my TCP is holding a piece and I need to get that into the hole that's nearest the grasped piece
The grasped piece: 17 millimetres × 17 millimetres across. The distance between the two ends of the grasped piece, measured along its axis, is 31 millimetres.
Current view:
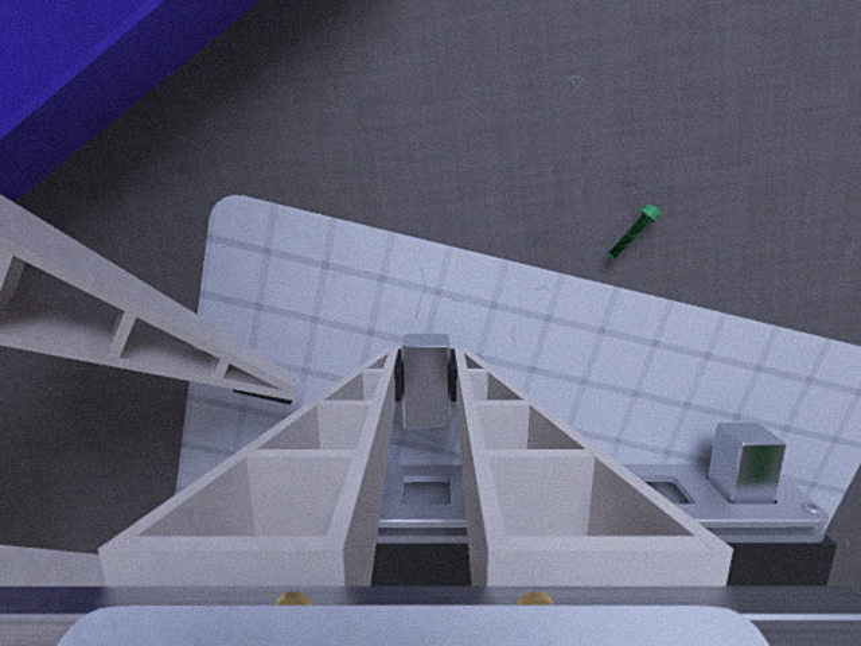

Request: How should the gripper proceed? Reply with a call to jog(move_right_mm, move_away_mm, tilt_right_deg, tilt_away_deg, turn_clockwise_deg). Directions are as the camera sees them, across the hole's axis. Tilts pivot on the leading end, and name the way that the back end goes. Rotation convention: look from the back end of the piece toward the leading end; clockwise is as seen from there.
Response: jog(-0.2, 0.0, 0, -2, 0)

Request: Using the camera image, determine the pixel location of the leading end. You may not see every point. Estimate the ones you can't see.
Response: (426, 418)

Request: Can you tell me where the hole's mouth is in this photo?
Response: (426, 489)

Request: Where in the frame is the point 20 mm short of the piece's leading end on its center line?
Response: (426, 368)

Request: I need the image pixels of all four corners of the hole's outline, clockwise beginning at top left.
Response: (403, 475), (449, 475), (450, 504), (400, 504)

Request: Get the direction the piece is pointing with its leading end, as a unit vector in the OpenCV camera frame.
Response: [0.00, 0.97, 0.23]

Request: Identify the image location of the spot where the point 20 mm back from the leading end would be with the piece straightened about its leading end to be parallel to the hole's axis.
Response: (426, 369)

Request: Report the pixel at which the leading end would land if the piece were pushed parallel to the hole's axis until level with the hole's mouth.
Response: (426, 489)

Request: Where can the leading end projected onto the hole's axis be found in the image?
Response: (425, 418)
